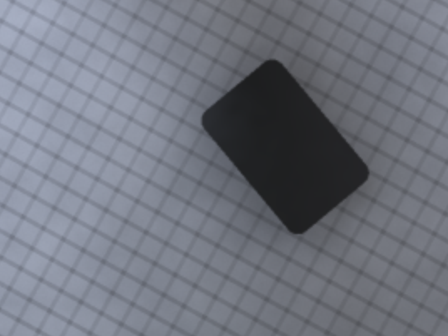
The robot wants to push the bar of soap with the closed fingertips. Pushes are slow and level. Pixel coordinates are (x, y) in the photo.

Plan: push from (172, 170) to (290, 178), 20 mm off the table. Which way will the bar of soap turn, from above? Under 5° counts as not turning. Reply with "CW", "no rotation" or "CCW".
CCW
